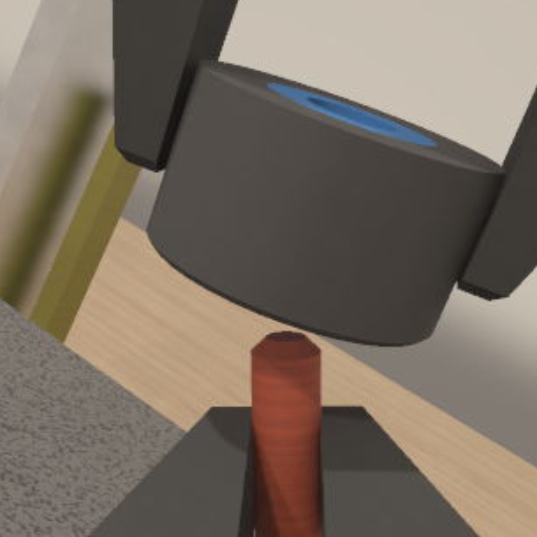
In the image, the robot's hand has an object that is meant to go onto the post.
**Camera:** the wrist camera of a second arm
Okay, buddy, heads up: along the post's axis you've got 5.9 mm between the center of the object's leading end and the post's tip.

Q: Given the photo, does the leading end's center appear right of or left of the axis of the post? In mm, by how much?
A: 0 mm
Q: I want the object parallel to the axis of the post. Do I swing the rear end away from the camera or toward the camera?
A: Away
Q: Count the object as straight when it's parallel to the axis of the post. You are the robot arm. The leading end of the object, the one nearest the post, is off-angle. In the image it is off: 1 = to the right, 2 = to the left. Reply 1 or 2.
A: 2
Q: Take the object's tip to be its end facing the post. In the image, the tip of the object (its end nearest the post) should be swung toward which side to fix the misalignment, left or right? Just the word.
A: right
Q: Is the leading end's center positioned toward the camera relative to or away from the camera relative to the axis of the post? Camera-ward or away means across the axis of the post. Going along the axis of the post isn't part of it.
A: Away
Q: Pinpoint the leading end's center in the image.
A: (288, 280)
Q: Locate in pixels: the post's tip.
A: (285, 336)
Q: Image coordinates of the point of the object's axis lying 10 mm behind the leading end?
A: (320, 196)
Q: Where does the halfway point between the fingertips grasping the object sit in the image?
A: (310, 222)
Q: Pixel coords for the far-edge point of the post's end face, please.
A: (285, 331)
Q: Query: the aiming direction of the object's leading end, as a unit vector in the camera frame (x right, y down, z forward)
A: [-0.31, 0.87, 0.38]
